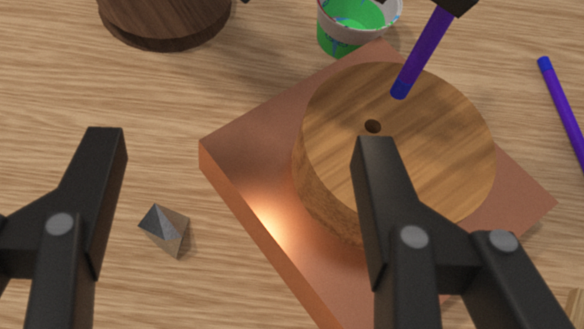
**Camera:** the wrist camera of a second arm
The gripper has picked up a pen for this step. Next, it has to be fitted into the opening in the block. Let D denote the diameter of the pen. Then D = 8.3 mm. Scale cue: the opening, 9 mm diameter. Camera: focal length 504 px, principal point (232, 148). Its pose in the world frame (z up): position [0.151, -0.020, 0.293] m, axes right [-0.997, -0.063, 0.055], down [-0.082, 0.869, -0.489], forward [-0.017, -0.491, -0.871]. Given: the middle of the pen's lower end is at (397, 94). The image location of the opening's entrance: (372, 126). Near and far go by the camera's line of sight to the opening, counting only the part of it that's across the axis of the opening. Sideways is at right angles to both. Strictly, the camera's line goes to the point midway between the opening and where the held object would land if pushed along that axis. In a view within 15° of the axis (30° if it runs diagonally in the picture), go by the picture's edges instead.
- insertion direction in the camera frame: [-0.06, 0.49, 0.87]
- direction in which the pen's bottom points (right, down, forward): [-0.06, 0.49, 0.87]
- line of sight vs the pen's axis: 41°
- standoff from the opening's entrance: 23.6 mm
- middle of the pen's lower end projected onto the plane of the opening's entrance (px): (382, 120)
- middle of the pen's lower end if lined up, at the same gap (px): (387, 100)
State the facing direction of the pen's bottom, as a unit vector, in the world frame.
[0.00, 0.00, -1.00]
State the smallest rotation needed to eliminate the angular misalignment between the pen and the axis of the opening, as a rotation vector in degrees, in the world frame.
[0, 0, 0]
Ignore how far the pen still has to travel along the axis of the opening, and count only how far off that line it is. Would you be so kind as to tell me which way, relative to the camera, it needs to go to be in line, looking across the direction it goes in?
Toward the camera
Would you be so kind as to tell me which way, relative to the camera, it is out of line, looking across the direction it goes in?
Away from the camera
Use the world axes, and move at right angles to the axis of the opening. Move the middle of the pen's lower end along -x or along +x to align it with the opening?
+x
